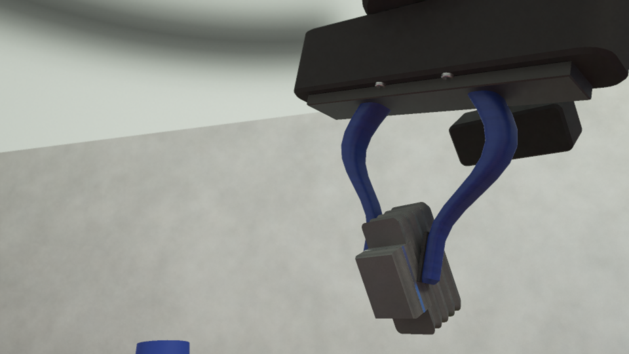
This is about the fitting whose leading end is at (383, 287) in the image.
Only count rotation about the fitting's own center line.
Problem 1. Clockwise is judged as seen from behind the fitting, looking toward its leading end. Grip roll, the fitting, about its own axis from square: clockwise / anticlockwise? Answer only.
Clockwise
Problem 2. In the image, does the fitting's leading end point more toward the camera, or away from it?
Toward
